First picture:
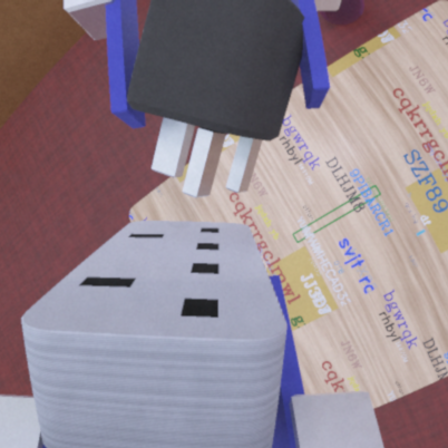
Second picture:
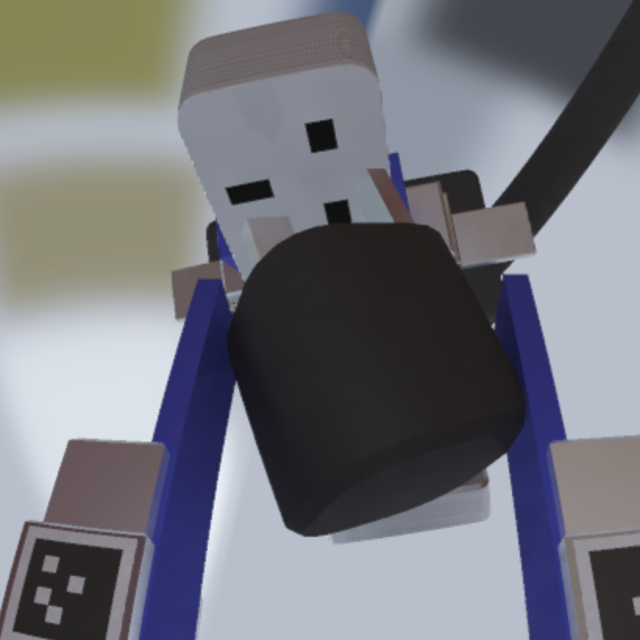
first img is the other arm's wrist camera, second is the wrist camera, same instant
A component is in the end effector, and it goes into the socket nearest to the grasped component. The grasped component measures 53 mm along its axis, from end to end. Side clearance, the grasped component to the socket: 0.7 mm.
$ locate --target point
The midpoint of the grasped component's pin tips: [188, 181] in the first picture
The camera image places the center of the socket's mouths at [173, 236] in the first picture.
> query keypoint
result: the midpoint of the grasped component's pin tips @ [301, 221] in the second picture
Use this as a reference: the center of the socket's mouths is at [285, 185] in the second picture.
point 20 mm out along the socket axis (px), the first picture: [174, 162]
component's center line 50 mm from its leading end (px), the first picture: [235, 4]
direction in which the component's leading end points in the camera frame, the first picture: [-0.25, 0.87, 0.44]
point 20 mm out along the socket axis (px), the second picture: [289, 259]
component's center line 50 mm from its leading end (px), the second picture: [408, 472]
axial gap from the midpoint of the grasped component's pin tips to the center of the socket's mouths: 14.6 mm
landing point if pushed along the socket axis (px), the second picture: [297, 169]
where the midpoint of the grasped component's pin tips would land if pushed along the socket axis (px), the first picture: [187, 234]
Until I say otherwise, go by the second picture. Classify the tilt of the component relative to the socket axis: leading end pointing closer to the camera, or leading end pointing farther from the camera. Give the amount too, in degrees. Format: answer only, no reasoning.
closer, 4 degrees
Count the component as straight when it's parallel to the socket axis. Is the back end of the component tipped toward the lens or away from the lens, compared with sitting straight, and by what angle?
Away from the lens, 4°
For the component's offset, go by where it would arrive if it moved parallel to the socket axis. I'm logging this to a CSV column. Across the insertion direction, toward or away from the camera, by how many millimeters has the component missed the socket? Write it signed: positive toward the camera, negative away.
4.1
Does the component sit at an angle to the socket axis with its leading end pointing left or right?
left
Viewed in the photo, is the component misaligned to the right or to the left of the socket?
Right
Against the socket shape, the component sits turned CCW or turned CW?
CW
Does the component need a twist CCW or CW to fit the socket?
It needs a 28° twist CCW.
